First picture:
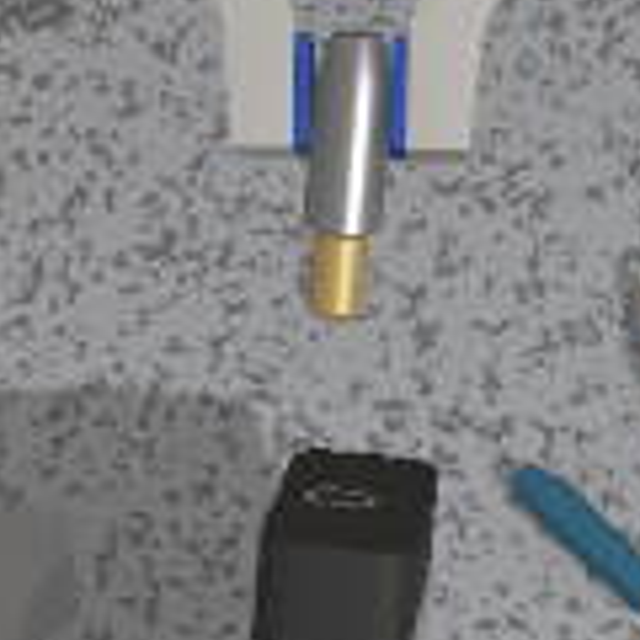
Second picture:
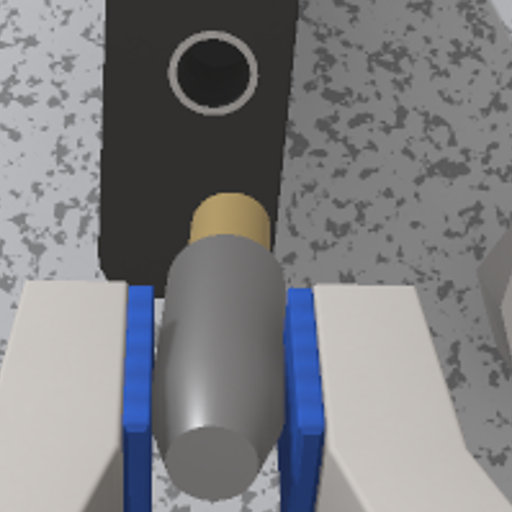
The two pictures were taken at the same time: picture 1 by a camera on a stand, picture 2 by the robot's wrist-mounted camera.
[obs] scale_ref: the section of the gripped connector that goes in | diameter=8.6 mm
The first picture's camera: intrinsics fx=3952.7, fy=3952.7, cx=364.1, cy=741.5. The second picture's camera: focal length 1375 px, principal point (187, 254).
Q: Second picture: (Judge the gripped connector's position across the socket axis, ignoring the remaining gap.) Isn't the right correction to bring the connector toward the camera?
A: Yes

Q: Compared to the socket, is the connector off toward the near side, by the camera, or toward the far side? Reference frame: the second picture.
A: Toward the far side, 7 mm.

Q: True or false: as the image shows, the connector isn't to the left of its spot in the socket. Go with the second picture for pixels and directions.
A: True

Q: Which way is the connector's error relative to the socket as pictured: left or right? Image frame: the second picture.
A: Right
